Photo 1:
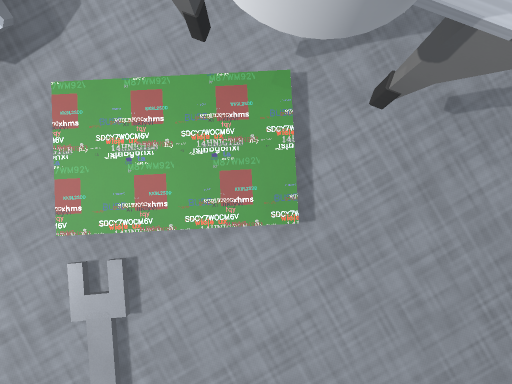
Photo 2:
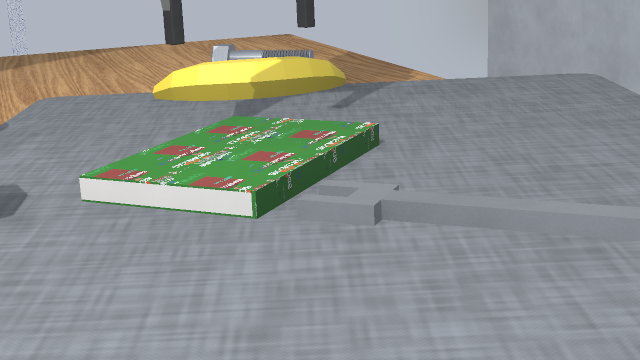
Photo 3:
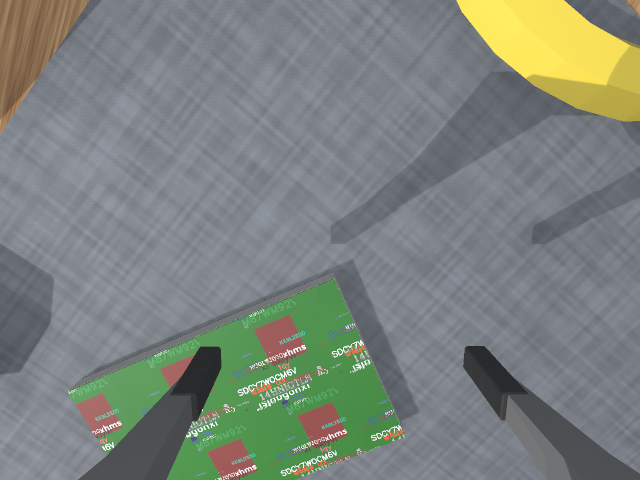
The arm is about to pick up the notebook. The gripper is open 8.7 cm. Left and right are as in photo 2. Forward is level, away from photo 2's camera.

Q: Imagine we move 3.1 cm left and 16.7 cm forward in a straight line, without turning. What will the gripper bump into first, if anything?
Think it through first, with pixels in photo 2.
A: Path of the gripper's tip: (244, 34) to (220, 12)
Height above the table: 6.2 cm to 6.2 cm
Nothing is in the way.
Answer: Nothing
